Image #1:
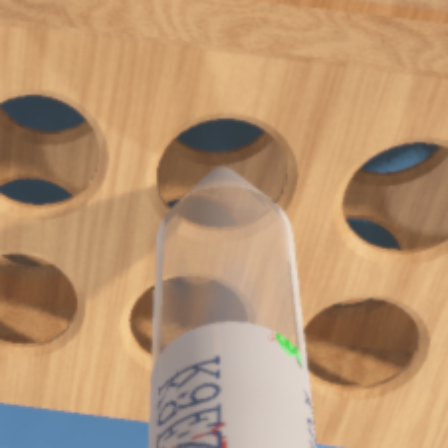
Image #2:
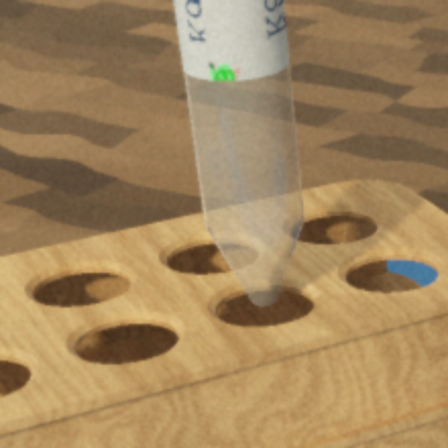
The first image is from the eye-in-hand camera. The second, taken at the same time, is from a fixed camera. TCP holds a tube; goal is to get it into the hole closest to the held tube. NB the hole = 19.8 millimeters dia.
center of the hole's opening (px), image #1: (221, 180)
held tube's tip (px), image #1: (221, 181)
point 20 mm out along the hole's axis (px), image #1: (224, 255)
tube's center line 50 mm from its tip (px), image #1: (229, 394)
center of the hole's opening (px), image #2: (264, 301)
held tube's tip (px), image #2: (264, 300)
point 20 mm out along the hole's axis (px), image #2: (253, 208)
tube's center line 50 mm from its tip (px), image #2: (235, 53)
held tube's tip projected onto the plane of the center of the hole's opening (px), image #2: (264, 301)
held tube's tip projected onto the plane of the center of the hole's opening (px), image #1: (221, 180)
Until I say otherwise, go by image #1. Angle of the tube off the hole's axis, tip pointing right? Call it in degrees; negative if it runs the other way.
0
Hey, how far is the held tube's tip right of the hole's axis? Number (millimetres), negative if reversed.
0.0
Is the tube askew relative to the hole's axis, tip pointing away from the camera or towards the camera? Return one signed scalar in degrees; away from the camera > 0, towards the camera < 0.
0
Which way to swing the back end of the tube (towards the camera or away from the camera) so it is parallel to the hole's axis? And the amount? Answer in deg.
0 deg
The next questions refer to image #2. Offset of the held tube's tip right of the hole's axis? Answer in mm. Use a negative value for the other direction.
0.0
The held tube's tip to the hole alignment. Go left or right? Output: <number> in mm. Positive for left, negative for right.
0.0
